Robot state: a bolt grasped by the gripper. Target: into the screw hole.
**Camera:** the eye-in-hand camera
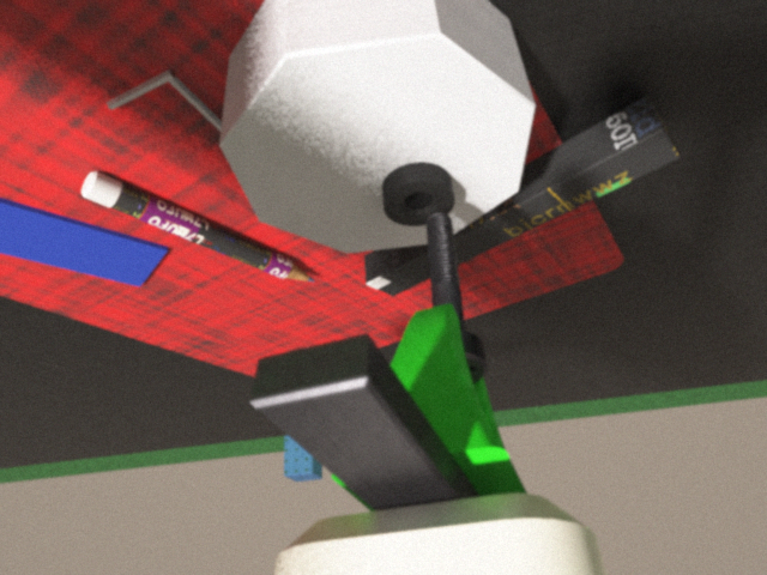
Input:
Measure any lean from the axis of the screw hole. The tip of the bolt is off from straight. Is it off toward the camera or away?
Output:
away
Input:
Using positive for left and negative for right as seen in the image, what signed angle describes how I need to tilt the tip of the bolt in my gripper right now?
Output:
2°
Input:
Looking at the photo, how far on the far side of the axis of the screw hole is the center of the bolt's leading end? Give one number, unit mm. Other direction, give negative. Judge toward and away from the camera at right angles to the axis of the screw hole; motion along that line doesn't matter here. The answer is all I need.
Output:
0
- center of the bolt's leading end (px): [439, 222]
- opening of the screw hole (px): [419, 205]
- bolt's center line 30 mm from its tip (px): [446, 300]
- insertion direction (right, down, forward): [-0.08, -0.87, 0.50]
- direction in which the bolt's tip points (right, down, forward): [0.00, -0.74, 0.67]
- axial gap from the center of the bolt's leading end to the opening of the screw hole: 7 mm
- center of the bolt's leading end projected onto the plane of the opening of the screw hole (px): [436, 202]
